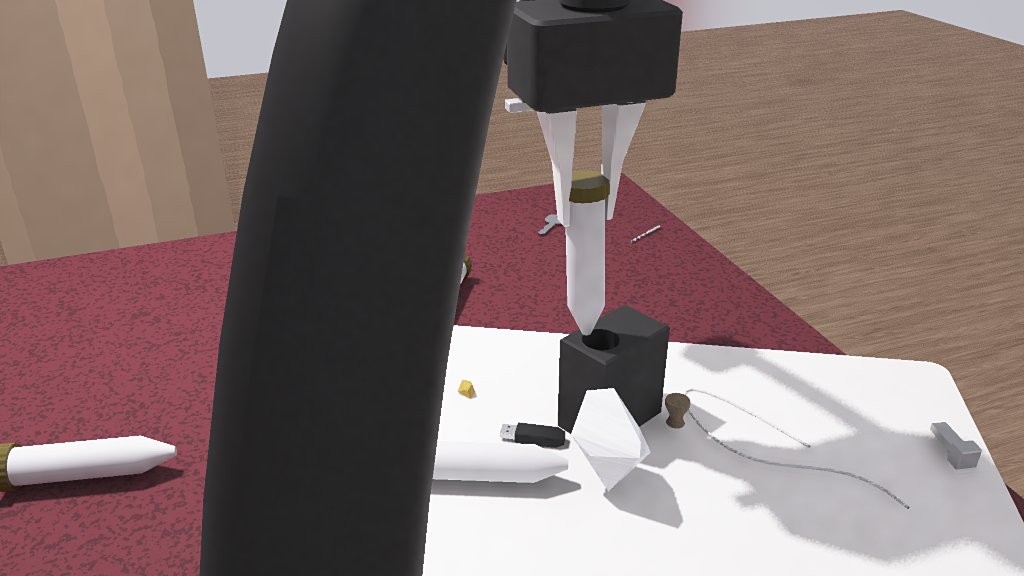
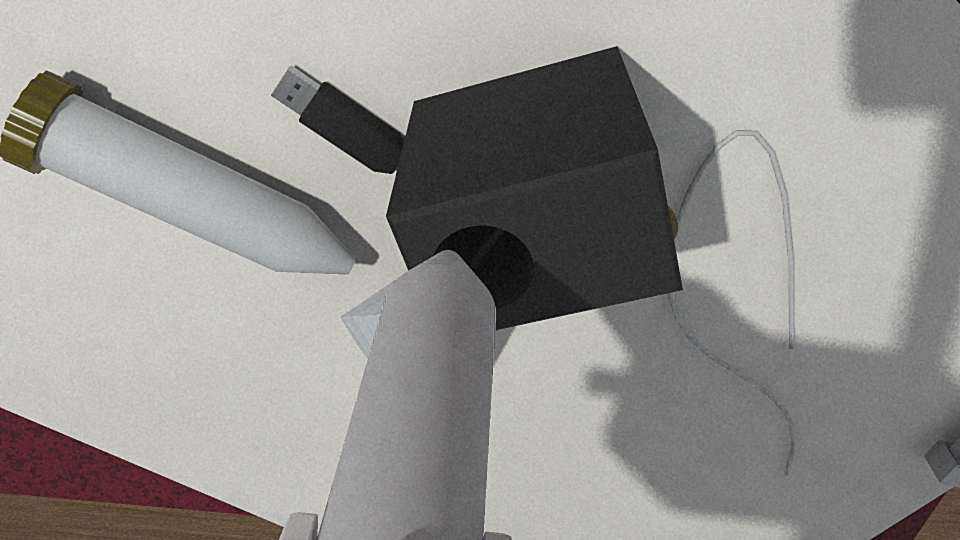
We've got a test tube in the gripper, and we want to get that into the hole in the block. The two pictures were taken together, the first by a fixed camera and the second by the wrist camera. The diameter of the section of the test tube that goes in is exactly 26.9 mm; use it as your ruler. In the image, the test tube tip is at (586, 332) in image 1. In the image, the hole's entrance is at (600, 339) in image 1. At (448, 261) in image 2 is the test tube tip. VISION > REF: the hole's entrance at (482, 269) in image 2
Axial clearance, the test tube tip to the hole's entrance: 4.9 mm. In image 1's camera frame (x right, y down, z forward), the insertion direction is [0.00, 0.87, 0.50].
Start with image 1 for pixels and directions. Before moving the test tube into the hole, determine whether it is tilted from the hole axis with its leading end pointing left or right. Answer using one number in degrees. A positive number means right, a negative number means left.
3
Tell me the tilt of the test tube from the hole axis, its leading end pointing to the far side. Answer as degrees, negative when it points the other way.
-1
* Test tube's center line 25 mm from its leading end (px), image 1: (586, 303)
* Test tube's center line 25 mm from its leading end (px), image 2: (439, 314)
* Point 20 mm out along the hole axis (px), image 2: (480, 314)
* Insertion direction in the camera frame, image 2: [0.01, -0.56, 0.83]
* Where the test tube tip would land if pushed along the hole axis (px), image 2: (449, 251)
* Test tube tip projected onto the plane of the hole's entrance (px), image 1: (586, 338)
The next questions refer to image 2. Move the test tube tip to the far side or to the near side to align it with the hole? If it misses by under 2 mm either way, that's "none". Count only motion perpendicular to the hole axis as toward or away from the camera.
Far side
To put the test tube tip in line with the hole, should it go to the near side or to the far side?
Far side
